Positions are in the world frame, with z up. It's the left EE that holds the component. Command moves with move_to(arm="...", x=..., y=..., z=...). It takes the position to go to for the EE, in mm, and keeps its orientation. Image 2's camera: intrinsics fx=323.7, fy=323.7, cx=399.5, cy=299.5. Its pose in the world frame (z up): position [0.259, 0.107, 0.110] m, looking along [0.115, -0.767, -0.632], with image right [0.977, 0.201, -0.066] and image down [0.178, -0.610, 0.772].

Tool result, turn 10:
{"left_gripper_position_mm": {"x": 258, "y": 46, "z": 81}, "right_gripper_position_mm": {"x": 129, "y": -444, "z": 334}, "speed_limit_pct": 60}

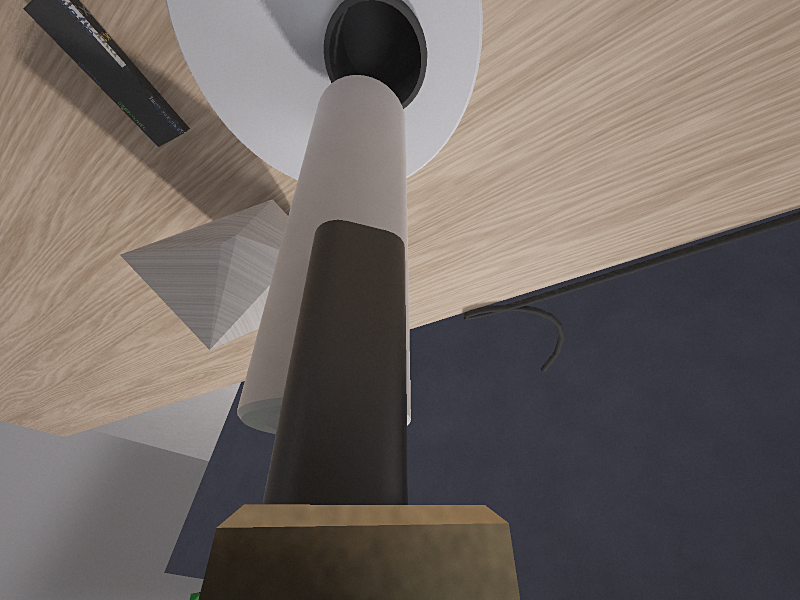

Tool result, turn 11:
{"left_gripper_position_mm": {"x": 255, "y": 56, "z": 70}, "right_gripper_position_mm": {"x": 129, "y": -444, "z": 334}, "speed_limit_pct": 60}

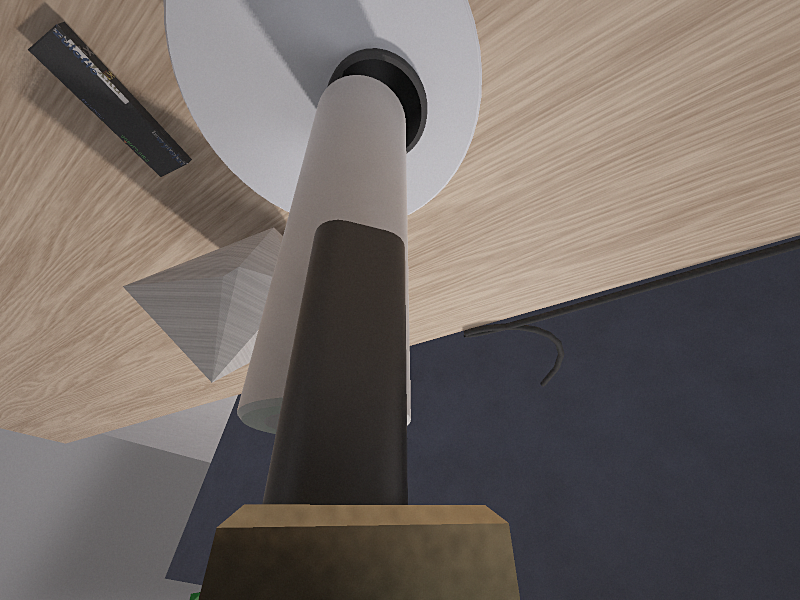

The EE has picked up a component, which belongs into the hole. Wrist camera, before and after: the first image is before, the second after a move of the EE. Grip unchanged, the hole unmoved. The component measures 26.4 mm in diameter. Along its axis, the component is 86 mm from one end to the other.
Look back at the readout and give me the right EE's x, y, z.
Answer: {"x": 129, "y": -444, "z": 334}
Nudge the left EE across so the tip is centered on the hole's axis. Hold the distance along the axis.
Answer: move_to(arm="left", x=259, y=58, z=70)
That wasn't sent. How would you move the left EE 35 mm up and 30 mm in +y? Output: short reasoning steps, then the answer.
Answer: Now at {"x": 255, "y": 56, "z": 70}
Move by {"x": 0, "y": 30, "z": 35}
x: 255 + 0 = 255
y: 56 + 30 = 86
z: 70 + 35 = 105
Answer: move_to(arm="left", x=255, y=86, z=105)
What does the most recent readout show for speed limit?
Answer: 60%
